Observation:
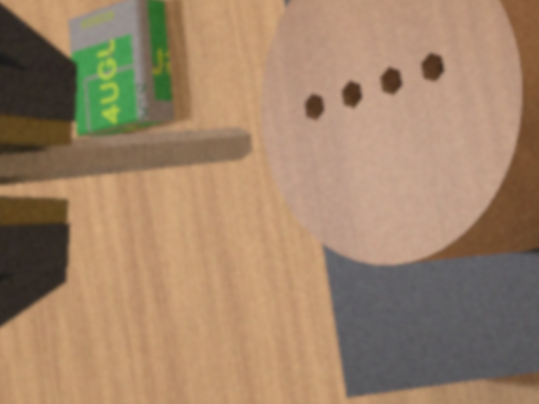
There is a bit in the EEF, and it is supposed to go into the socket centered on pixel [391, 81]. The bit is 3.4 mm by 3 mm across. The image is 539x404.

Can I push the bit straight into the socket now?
No. Swing the bit's rear end 4.5° toward the top of the picture and 4.7° further from the camera, pivoting on its tip. Roll it 13.4° anticlockwise, as seen from its rear end. Move the bit 8.4 mm toward the top of the picture and 9.3 mm further from the camera. Then guide it straight in.
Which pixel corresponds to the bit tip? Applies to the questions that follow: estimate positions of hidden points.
(241, 143)
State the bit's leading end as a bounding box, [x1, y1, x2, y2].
[230, 127, 253, 158]
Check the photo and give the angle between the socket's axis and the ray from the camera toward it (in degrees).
38.0°
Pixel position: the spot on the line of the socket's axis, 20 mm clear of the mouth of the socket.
(287, 69)
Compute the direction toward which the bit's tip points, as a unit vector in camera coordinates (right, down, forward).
[0.52, -0.04, 0.85]
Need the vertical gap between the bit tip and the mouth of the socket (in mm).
35.7 mm
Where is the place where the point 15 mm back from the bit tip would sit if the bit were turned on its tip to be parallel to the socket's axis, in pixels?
(123, 139)
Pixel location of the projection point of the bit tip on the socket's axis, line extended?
(186, 58)
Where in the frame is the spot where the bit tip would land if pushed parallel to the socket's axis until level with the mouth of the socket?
(443, 150)
